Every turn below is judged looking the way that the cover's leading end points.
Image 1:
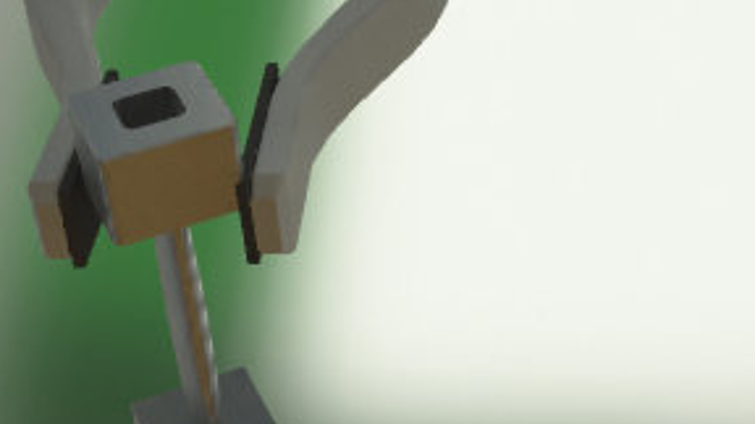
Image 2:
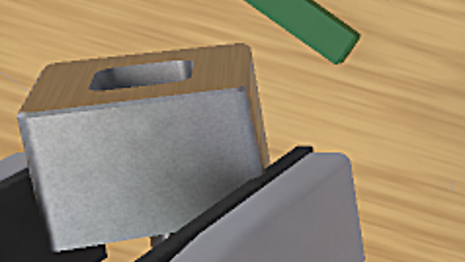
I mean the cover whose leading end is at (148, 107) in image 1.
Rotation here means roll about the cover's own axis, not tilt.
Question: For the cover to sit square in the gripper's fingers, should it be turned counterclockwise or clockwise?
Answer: counterclockwise

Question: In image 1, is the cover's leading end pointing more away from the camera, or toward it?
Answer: toward

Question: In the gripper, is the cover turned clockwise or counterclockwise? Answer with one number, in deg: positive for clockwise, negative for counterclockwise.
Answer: 27
